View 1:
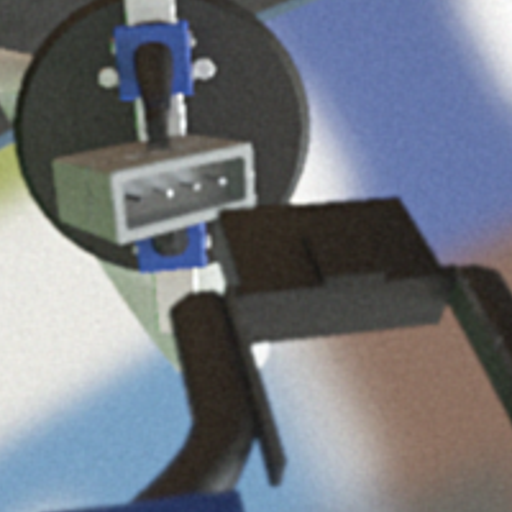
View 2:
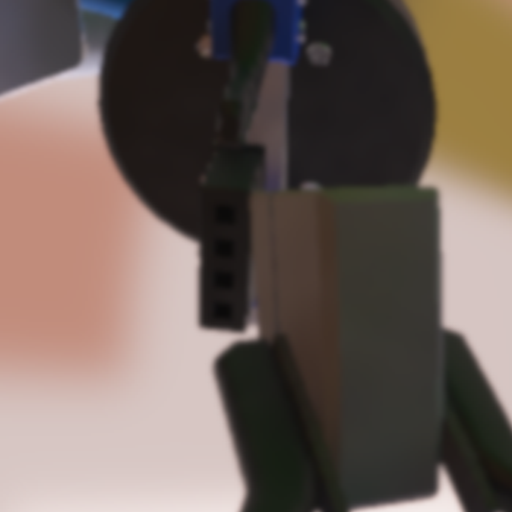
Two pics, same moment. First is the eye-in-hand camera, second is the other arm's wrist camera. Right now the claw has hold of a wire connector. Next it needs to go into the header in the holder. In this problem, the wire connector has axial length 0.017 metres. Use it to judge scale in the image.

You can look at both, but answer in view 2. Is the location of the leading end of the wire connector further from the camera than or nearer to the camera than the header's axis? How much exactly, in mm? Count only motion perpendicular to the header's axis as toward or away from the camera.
nearer, 3.1 mm
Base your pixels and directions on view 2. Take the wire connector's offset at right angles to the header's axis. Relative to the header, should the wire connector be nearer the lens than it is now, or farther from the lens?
Farther
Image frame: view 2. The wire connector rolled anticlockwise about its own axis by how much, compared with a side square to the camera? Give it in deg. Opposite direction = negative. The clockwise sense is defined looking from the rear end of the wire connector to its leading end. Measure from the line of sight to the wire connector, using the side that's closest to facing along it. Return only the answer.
-13.8
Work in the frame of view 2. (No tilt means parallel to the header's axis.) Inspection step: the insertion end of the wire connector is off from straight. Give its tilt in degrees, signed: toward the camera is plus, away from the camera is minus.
13.4°
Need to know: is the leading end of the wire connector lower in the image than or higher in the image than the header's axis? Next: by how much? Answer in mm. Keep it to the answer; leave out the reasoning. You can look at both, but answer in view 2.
higher, 3.4 mm
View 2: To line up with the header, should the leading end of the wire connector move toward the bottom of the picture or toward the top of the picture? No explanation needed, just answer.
down
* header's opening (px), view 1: (188, 191)
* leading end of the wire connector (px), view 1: (308, 224)
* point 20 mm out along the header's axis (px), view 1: (261, 209)
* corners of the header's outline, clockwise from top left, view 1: (121, 182), (244, 154), (247, 199), (126, 231)
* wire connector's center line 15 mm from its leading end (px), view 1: (342, 298)
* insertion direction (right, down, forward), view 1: [-0.54, -0.30, 0.78]
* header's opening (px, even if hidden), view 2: (307, 320)
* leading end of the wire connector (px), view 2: (223, 264)
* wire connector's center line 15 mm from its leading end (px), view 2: (237, 222)
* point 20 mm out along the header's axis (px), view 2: (261, 301)
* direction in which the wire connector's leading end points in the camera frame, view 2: [-0.27, 0.62, -0.74]
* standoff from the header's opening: 35.2 mm
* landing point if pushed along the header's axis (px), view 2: (293, 285)
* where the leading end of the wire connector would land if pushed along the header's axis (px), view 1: (167, 187)
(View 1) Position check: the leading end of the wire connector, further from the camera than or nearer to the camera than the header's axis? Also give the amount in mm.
nearer, 4.6 mm
